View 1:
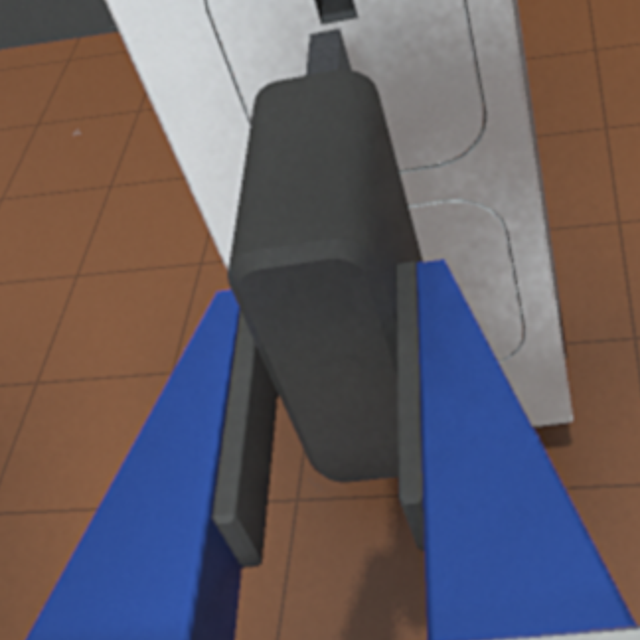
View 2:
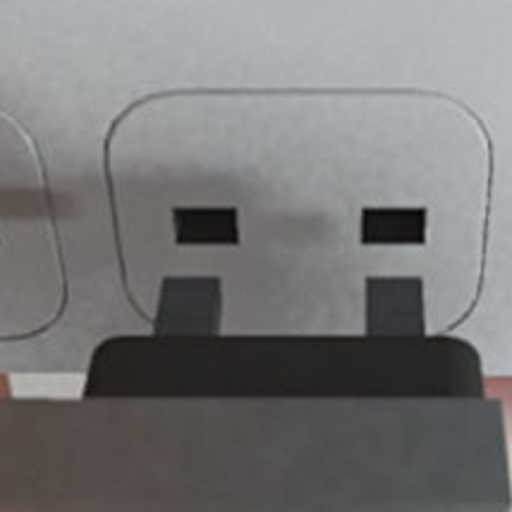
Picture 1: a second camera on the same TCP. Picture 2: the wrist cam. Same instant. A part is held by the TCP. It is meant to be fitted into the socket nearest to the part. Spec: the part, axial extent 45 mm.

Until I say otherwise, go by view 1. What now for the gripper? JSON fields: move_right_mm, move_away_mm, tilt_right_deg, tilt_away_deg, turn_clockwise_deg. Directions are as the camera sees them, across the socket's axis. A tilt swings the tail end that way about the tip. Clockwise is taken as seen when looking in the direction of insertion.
{"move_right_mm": -0.1, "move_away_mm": -0.2, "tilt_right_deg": 0, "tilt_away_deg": 0, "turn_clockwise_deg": 0}
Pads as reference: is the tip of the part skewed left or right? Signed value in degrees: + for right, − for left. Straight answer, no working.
0
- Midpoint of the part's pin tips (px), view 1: [350, 116]
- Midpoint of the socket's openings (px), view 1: [351, 63]
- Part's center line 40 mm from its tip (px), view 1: [341, 346]
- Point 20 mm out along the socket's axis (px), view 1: [348, 153]
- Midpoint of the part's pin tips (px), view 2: [293, 288]
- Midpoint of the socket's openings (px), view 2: [299, 226]
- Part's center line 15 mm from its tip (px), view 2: [287, 377]
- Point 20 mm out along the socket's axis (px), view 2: [292, 334]
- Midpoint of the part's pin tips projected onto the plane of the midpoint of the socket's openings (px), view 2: [297, 226]
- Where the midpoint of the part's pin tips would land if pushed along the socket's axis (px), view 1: [352, 64]
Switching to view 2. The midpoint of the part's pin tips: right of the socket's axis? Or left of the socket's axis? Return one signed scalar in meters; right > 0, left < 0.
-0.0002
